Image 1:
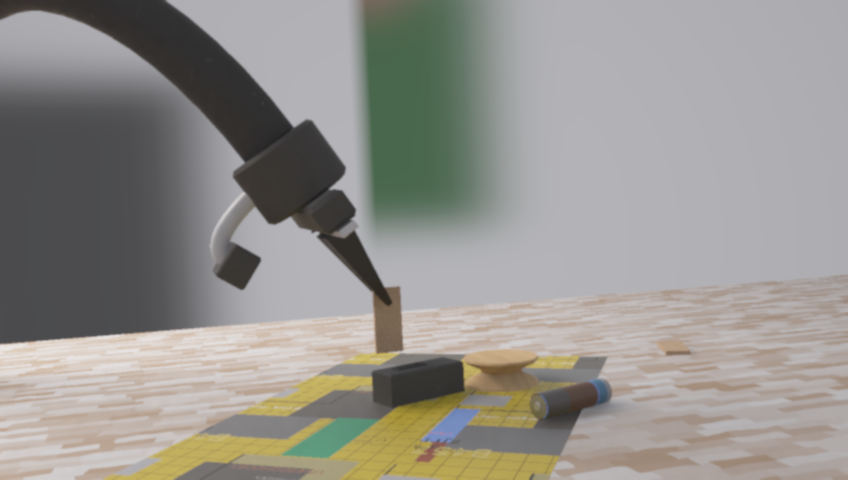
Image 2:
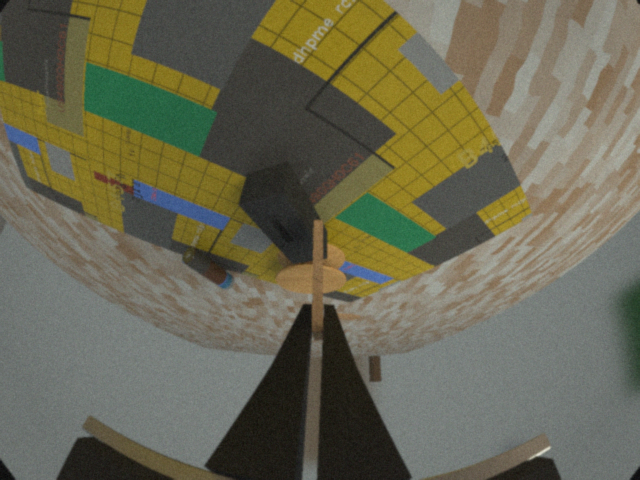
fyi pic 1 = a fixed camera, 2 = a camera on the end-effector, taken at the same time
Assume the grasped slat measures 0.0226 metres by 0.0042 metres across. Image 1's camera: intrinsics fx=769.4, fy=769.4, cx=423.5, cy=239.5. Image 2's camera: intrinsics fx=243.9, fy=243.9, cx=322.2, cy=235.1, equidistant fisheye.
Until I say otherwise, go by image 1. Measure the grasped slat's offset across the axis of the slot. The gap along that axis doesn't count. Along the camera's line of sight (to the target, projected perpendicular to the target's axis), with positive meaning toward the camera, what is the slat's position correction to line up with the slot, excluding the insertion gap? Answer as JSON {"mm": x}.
{"mm": 17.7}

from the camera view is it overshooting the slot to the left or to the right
to the left
